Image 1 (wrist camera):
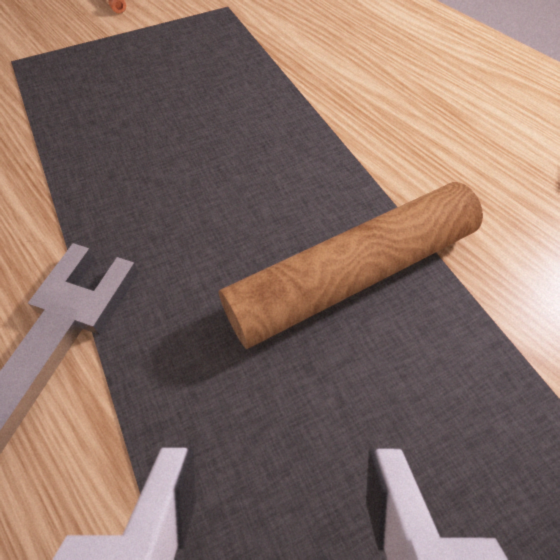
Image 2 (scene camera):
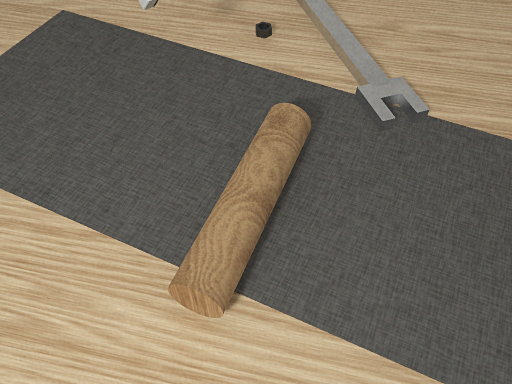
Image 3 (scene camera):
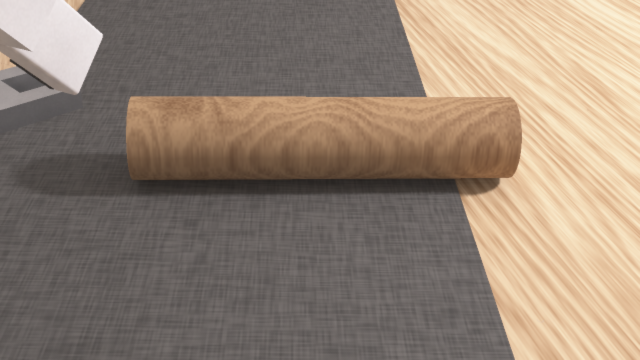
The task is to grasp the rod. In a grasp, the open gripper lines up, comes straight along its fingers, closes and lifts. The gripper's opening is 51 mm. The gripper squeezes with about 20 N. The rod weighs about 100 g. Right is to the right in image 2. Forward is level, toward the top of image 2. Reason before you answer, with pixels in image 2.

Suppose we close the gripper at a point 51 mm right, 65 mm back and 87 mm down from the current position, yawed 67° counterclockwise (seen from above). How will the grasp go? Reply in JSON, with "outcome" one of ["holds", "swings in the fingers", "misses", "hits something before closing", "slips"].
Open fingertips: [248, 115] and [265, 159]
Their height above the table: 11 mm
Way in: a finger hits the rod at [246, 155].
Answer: {"outcome": "hits something before closing"}
